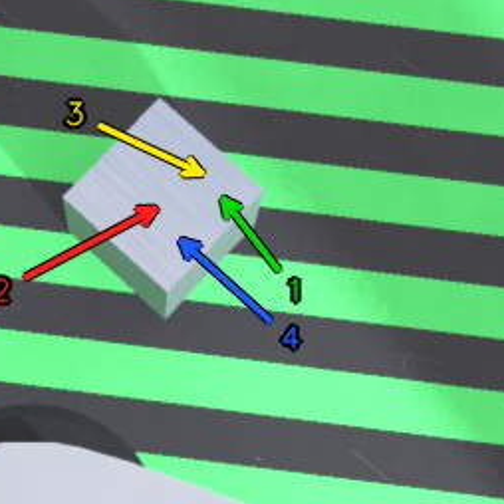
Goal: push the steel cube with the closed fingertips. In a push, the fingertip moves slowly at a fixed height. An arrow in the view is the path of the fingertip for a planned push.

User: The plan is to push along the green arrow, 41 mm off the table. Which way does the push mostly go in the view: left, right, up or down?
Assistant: up

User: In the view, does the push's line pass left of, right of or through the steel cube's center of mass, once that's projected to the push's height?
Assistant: Right of it

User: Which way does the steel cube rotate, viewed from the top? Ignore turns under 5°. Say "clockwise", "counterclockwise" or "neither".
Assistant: counterclockwise
